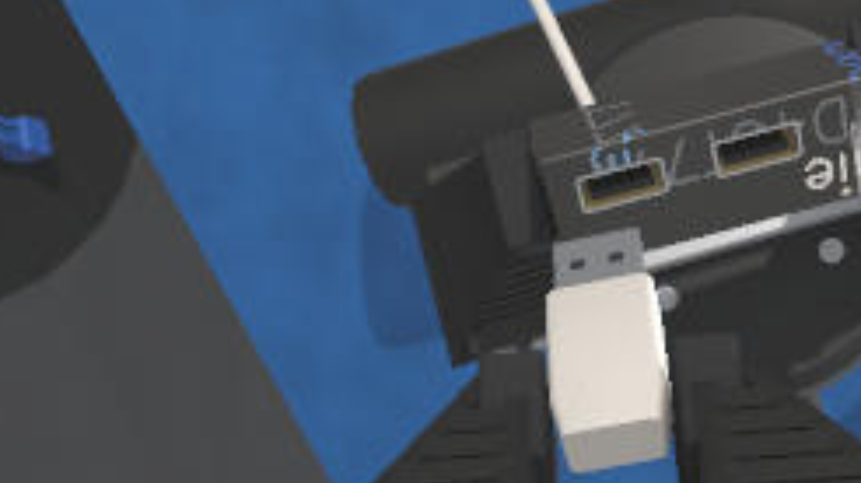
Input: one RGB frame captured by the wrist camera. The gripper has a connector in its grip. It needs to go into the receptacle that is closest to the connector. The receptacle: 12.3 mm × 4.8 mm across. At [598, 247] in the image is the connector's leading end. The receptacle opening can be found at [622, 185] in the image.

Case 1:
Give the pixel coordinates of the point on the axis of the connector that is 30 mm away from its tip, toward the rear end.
[611, 398]
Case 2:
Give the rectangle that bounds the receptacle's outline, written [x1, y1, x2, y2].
[578, 159, 665, 210]
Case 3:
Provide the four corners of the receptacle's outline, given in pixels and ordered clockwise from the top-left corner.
[578, 181], [659, 159], [665, 189], [585, 210]
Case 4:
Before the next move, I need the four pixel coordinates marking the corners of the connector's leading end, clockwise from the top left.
[552, 243], [637, 226], [643, 251], [559, 267]
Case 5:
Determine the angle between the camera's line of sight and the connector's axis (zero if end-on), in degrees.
38.2 degrees
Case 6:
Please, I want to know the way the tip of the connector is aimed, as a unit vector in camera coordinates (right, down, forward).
[-0.05, -0.71, 0.70]
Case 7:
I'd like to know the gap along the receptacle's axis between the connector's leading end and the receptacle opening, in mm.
14.7 mm
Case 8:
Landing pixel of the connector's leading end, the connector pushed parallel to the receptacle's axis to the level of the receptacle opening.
[584, 206]
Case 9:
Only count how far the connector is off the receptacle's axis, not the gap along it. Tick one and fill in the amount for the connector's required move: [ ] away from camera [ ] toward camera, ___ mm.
Toward camera, 0.9 mm
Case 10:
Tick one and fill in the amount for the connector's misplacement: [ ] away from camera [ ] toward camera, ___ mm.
Away from camera, 0.9 mm
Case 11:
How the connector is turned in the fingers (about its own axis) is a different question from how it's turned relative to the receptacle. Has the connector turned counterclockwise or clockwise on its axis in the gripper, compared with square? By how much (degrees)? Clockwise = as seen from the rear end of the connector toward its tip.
Counterclockwise, 8.1 degrees
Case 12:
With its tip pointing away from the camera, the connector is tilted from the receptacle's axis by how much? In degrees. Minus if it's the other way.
-11.0
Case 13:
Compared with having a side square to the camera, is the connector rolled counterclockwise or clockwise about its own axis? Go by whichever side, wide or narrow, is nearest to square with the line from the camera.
Counterclockwise
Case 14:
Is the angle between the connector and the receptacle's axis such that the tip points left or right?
Right
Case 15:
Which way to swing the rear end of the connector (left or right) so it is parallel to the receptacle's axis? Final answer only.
Right
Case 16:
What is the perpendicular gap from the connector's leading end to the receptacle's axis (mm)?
6.5 mm
